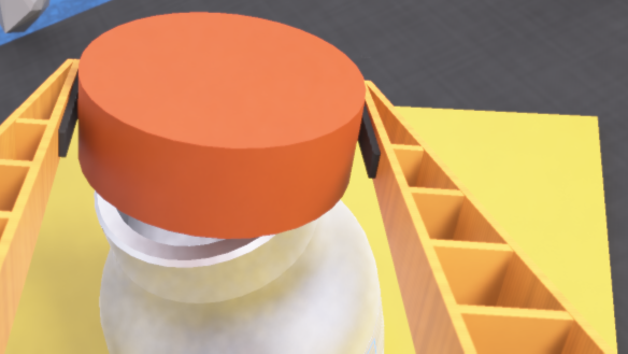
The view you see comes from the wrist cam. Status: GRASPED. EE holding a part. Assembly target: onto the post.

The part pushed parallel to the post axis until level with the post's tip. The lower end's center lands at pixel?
(226, 191)

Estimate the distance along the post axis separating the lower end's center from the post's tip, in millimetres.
13.3

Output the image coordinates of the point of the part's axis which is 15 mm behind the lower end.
(220, 91)

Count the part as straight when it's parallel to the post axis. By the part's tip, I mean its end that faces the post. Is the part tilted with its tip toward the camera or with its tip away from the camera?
It's tilted 10.3° with its tip toward the camera.

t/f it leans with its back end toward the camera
false

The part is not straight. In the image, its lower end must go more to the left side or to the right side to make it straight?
right

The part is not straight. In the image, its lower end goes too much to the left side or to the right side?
left

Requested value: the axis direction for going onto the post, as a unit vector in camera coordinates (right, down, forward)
[0.19, 0.74, 0.64]

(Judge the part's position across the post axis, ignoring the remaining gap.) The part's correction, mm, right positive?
-4.3 mm

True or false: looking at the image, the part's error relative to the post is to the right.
True

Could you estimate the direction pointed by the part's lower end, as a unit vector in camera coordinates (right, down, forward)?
[-0.08, 0.89, 0.45]

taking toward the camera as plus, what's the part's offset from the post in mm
+8.7 mm

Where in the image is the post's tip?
(200, 170)

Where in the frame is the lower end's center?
(215, 152)
